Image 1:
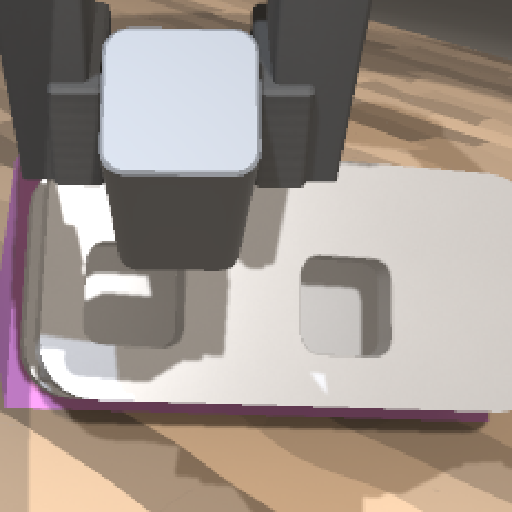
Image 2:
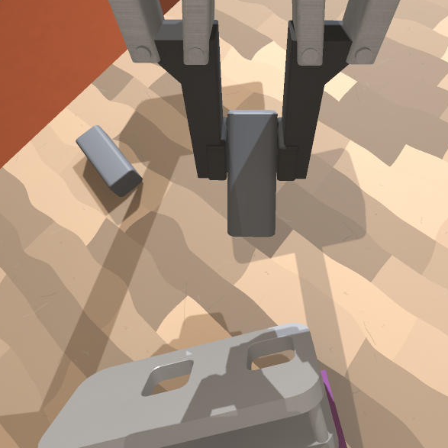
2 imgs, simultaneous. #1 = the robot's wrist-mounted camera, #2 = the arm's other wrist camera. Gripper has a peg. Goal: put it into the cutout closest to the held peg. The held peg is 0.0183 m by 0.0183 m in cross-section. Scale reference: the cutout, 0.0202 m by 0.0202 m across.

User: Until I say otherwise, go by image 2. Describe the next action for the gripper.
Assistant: Tilt the peg's tail end 15° left and 9° away from the camera, pivoting on its tip. Move the peg 5.8 mm left and 8.4 mm away from the camera. Then slide it straight in.
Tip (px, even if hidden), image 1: (179, 212)
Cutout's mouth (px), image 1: (136, 294)
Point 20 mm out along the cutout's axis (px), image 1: (161, 285)
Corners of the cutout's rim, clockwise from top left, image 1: (88, 240), (186, 246), (183, 348), (83, 343)
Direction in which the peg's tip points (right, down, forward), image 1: [0.00, 0.36, 0.93]
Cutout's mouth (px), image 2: (270, 351)
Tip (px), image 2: (251, 228)
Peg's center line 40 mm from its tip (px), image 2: (252, 128)
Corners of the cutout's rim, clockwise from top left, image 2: (247, 344), (291, 333), (295, 359), (246, 371)
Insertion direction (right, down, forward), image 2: [0.26, 0.96, 0.04]
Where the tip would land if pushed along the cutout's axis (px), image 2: (286, 358)
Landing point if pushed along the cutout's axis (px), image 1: (104, 252)

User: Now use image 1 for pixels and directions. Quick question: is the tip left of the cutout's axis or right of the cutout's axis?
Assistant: Left
